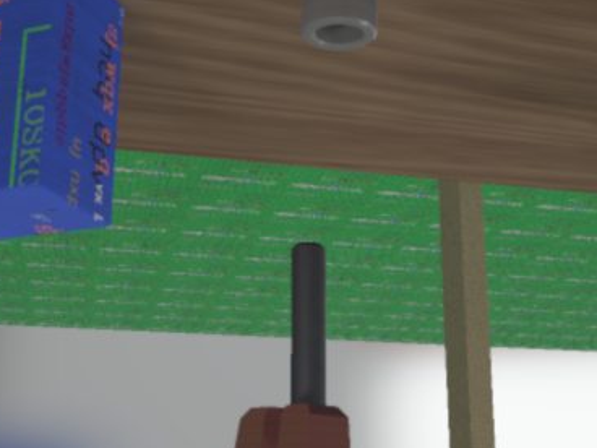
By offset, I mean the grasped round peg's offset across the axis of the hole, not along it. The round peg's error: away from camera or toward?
Away from the camera.

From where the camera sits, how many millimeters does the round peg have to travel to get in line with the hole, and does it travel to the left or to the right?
4.0 mm, to the right

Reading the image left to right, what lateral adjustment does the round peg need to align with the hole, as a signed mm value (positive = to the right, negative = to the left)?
+4.0 mm
